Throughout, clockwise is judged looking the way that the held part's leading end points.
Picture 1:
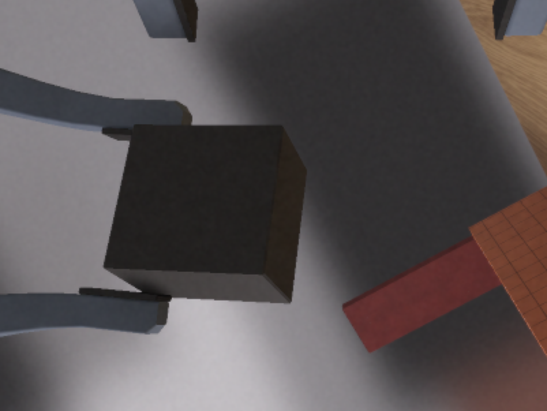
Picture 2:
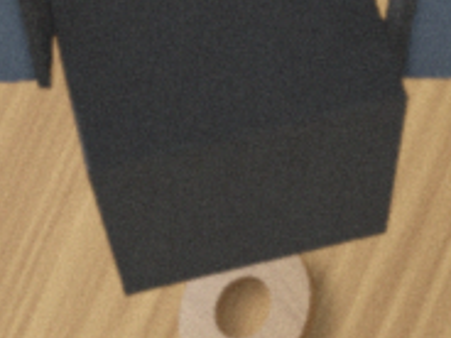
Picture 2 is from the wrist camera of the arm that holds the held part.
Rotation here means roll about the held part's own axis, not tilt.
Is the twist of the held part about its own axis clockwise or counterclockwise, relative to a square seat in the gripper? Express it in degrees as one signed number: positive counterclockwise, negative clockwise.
13
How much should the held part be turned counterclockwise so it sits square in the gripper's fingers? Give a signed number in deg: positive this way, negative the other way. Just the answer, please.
-13
